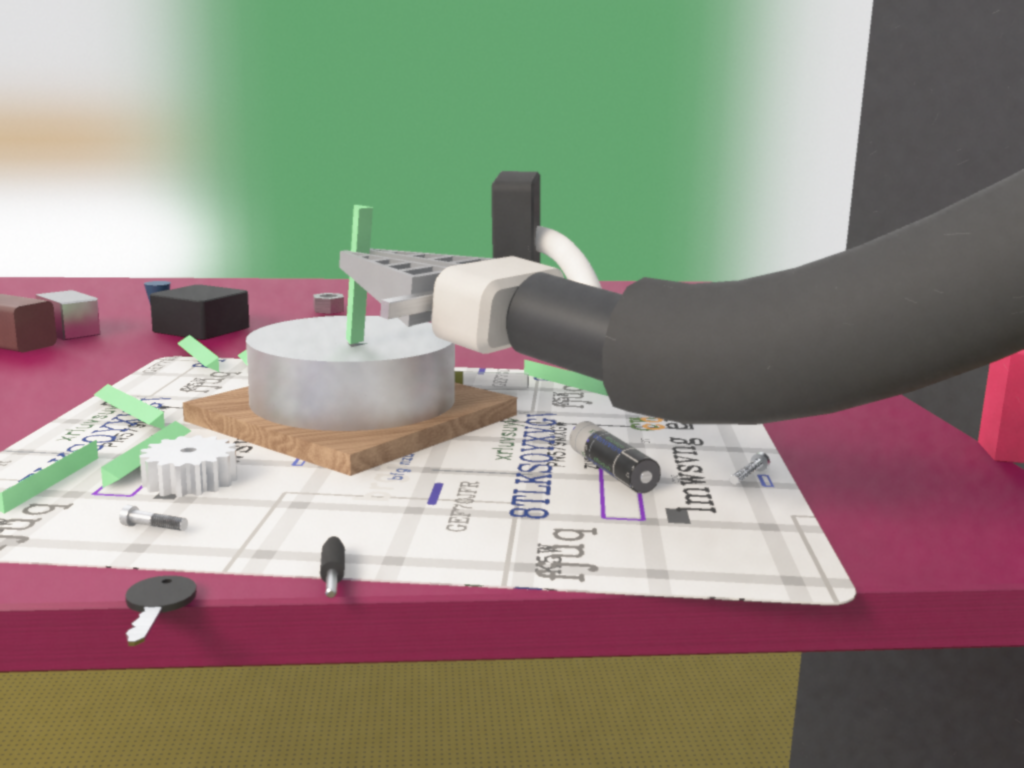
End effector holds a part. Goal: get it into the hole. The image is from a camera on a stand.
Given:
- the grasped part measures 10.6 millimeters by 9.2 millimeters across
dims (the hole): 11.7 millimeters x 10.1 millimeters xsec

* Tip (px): (353, 341)
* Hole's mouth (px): (355, 344)
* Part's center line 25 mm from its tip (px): (356, 298)
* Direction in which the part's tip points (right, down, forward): [-0.11, 0.94, 0.33]
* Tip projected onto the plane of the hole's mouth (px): (353, 344)
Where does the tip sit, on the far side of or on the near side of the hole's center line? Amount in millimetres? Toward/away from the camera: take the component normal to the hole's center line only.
Can't tell exactly from this view: probably between 9.0 mm to the near side and 2.0 mm to the far side. A closer look or another angle would help.
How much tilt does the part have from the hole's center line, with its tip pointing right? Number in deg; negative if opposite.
-5
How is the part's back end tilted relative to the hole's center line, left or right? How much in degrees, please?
Right, 5°
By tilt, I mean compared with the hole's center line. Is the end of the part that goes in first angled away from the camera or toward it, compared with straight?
away
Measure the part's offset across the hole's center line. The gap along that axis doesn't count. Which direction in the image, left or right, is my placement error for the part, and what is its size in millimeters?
Left, 1.3 mm
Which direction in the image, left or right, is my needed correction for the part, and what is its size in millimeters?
Right, 1.3 mm
